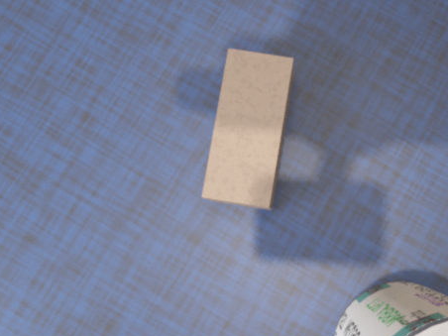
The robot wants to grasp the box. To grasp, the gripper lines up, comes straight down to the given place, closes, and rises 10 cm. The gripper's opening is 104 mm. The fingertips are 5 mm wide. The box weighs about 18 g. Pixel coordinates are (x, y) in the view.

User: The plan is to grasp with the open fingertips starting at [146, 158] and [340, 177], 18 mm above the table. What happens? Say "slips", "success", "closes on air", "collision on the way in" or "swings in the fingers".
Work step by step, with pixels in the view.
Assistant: Way in: clear.
The fingers overlap it by 8 mm from their tips.
Width at the pads: 34 mm
Once gripped, the pads press on it head-on.
Weight: about 18 g
Center of mass: [250, 132], 21 mm horizontally from the middle of where it's gripped
The pads can hold that.
Answer: success
